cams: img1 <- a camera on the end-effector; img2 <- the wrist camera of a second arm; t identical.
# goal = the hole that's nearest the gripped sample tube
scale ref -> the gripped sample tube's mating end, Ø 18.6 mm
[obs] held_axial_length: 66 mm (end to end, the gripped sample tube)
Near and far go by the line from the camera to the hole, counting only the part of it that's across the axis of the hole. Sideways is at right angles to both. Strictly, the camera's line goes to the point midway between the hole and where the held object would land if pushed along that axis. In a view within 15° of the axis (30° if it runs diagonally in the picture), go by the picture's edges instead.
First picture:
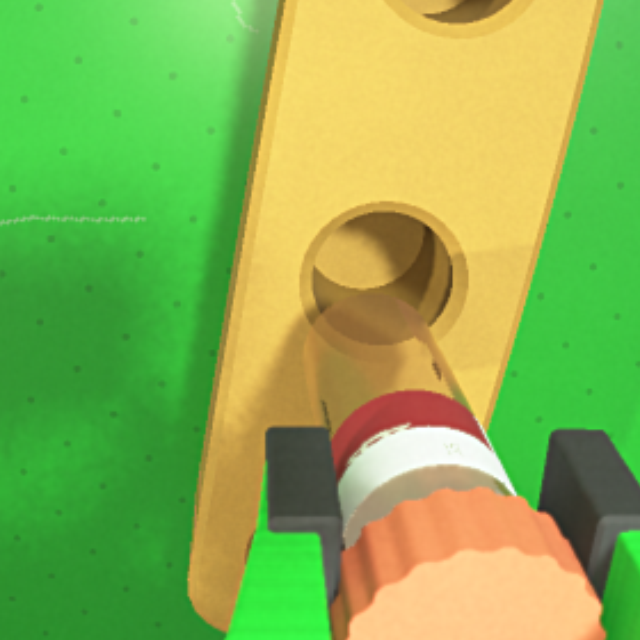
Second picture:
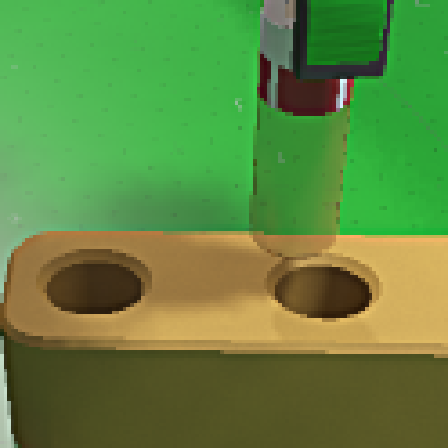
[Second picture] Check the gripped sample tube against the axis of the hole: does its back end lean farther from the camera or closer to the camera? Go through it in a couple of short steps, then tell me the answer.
Tip at (293, 235)
30 mm back along its center line: (303, 103)
If it were straight, that would be at (302, 101)
The difference has a component of 2.2 px closer to the camera
At about 2.44 px/mm, that's 2.2 / 2.44 = 0.9 mm
Its back end leans asin(0.9 / 30) = 2° that way, so its tip points farther from the camera
So: closer
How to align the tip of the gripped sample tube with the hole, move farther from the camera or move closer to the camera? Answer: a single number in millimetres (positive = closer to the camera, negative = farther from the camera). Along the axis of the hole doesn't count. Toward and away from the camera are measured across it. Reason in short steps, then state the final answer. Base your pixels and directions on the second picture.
The second picture: tip at (293, 235), hole at (323, 284)
The first picture: tip at (367, 353), hole at (384, 284)
Let g be the gap along the axis, d the offset away from the second picture's camera, and s the offset to the right in the second picture
s ≈ -7.4 mm
In the second picture it looks 9.6 mm out along the axis: 0.84 g + 0.55 d + 0.01 s = 9.6
In the first picture it looks 8.3 mm out along the axis: 0.34 g - 0.58 d - 0.74 s = 8.3
Solving: g = 10.6 mm, d = 1.4 mm
So: 1.4
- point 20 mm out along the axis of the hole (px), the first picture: (403, 332)
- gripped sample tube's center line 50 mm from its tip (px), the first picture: (437, 553)
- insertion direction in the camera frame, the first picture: [0.00, -0.52, 0.85]
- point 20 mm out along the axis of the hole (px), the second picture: (331, 202)
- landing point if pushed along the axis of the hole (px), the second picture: (290, 278)
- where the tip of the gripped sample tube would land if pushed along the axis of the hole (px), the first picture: (360, 326)
